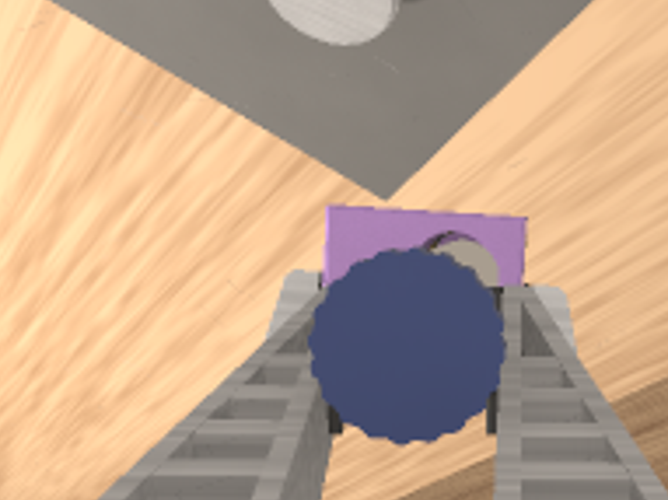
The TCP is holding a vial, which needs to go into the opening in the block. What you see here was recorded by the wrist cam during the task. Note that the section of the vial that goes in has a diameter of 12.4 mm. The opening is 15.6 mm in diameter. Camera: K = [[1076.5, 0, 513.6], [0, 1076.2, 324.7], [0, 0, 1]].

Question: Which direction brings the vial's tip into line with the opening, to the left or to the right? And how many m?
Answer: left, 0.0038 m
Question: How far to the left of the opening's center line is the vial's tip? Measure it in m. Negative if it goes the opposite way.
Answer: -0.0038
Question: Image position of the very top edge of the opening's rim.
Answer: [451, 231]
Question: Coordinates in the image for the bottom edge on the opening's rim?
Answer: [452, 311]
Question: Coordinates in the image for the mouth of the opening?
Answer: [452, 271]
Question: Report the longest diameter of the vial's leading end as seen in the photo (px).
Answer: 66 px
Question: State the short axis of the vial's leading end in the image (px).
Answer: 65 px
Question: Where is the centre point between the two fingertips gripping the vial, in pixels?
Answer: [429, 306]
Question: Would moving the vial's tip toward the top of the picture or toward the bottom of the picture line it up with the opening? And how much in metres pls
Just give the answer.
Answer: down, 0.0004 m
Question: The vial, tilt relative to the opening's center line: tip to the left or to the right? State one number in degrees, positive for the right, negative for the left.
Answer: -1.1
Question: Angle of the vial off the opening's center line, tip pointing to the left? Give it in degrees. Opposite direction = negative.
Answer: 1.1
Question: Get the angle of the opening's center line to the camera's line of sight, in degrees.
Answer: 5.0 degrees
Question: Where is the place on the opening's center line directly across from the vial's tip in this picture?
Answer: [440, 279]
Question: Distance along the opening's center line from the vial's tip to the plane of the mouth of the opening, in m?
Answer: Hard to tell from nearly end-on: probably 0.0100 to 0.0320 m. A look from the side would settle it.
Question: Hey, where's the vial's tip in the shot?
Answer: [462, 276]
